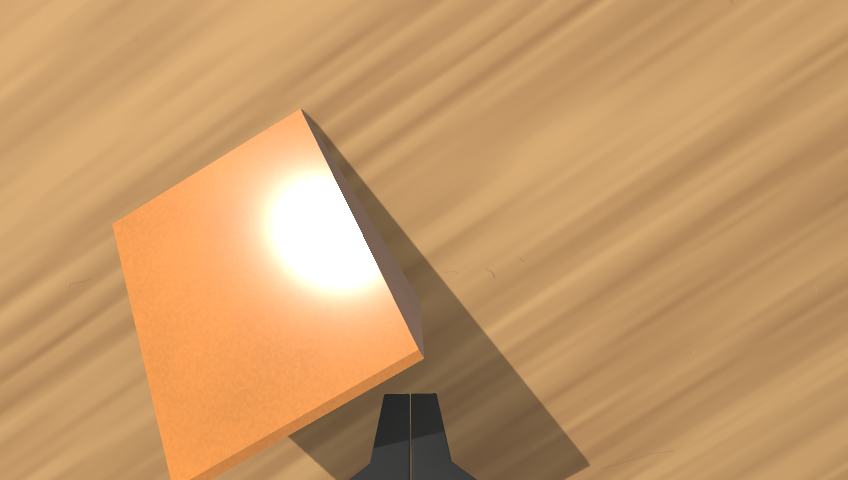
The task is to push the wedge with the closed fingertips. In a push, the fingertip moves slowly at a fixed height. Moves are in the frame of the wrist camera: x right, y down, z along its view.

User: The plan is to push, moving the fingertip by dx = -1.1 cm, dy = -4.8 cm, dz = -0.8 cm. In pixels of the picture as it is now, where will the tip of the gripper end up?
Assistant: (360, 207)

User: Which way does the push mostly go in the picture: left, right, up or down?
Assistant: up

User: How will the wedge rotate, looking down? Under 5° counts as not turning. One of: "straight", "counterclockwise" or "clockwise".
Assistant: counterclockwise

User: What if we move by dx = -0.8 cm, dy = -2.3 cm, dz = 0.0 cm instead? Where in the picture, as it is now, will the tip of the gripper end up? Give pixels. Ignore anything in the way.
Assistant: (377, 315)
